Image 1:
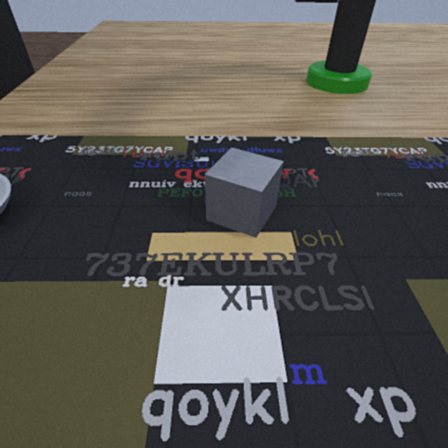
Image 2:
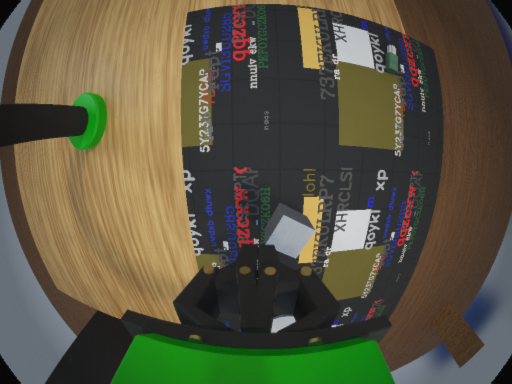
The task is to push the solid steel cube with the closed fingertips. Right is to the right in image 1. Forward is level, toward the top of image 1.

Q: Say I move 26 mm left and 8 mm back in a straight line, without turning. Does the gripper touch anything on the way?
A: No
